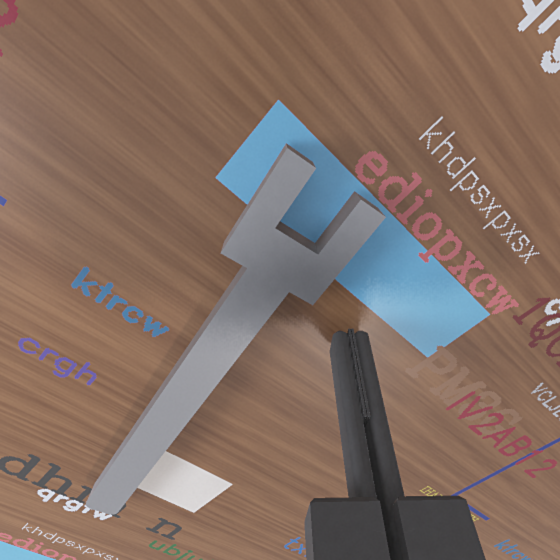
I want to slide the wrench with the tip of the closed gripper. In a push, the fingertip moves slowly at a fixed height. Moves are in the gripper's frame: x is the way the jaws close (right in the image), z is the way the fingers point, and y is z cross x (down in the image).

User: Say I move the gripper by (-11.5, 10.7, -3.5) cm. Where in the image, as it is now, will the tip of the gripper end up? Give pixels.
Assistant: (83, 532)

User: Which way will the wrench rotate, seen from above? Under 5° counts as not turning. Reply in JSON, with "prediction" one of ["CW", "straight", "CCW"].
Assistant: {"prediction": "straight"}
